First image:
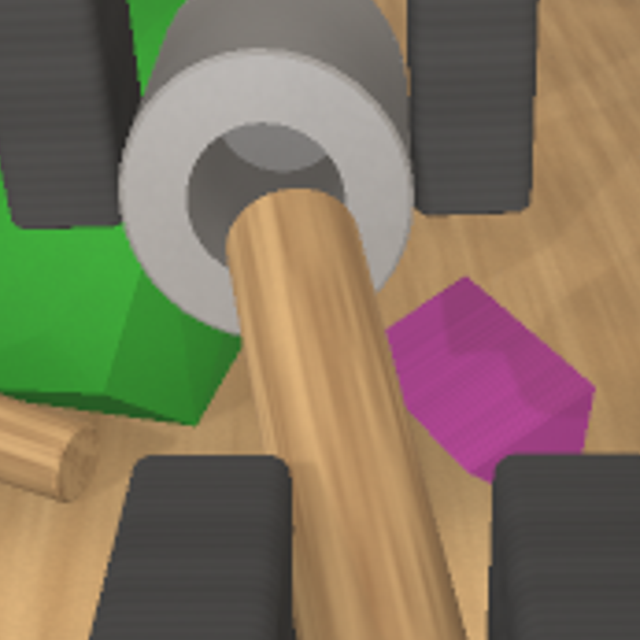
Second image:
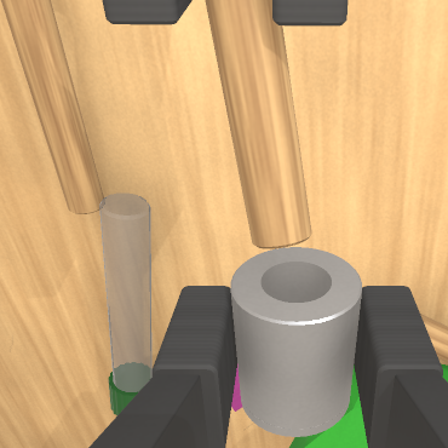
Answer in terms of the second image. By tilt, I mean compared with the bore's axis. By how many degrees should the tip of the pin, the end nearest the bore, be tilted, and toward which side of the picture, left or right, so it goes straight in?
9° to the left
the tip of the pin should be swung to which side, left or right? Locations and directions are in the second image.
left
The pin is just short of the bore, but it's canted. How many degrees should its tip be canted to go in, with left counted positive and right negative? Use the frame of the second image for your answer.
+9°
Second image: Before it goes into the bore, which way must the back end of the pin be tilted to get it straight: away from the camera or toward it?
The back end must be tilted 16° toward the camera.
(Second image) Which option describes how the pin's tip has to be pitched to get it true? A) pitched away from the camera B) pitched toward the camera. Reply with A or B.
A
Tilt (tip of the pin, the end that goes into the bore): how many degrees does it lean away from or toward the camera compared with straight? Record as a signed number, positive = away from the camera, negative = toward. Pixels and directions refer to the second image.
-16°
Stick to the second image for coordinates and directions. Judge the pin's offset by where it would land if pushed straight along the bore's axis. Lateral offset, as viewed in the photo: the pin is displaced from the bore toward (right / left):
Left
